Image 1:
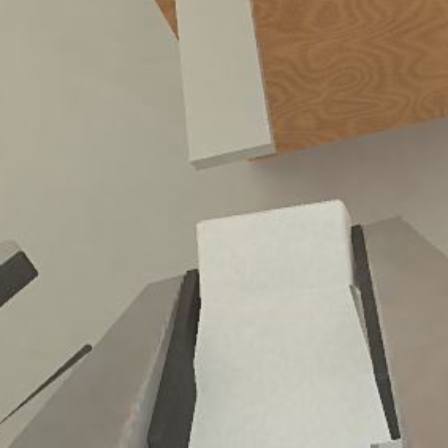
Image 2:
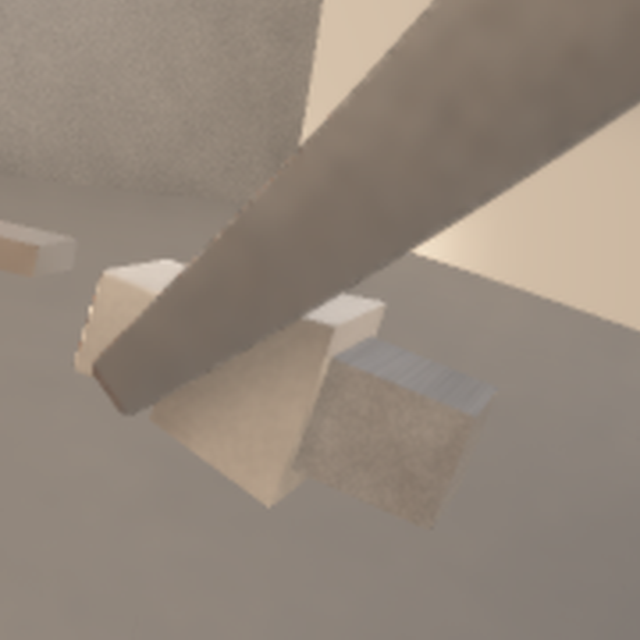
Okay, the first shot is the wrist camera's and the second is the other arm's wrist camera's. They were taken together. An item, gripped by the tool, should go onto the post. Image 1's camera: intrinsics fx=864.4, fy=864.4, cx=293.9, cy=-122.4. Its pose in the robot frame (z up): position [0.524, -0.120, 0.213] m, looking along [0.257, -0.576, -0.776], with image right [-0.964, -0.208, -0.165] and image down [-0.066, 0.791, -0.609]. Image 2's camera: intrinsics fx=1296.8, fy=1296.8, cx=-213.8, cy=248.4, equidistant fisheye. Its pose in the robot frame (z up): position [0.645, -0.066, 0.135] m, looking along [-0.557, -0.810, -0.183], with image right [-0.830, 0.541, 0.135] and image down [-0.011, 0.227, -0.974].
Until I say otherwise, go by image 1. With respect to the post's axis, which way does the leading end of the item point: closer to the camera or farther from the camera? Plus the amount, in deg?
Closer, 7°
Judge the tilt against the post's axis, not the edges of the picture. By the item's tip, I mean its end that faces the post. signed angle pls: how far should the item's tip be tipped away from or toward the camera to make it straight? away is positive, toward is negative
+7°
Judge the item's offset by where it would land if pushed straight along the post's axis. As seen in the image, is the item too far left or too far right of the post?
Too far right
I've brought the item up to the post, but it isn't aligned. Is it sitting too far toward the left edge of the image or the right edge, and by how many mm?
The right edge, 3.9 mm
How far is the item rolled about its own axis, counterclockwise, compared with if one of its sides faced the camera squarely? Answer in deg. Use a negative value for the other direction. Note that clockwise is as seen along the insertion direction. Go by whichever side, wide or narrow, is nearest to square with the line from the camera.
8
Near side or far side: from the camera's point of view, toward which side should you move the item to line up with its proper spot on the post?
Near side
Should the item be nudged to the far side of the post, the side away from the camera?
No
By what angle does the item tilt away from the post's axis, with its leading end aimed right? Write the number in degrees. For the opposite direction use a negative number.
3
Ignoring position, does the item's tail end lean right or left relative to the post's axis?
Left
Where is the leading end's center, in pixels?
(275, 218)
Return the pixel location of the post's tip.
(233, 157)
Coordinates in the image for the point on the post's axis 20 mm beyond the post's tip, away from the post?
(256, 344)
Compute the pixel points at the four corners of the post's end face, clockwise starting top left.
(189, 161), (271, 142), (276, 152), (196, 170)
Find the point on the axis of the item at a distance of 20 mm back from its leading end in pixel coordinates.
(296, 419)
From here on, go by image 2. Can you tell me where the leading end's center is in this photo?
(122, 311)
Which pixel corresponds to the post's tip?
(56, 257)
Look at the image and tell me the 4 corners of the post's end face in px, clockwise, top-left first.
(38, 245), (77, 238), (72, 269), (33, 278)
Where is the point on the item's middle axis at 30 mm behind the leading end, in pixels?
(403, 429)
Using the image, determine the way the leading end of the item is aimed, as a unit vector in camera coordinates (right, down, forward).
[-0.75, -0.33, 0.57]
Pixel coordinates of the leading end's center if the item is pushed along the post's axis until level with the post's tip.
(61, 295)
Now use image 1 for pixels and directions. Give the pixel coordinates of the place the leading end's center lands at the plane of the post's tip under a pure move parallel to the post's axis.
(267, 163)
